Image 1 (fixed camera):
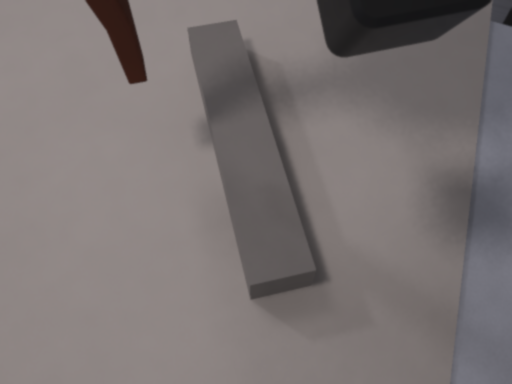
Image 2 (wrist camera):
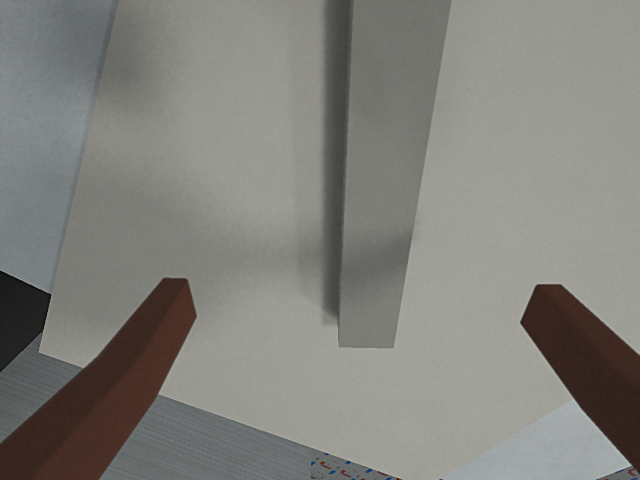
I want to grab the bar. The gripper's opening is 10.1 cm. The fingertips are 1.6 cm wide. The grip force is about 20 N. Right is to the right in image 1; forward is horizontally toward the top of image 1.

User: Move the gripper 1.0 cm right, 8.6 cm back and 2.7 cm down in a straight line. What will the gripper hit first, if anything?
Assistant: Nothing
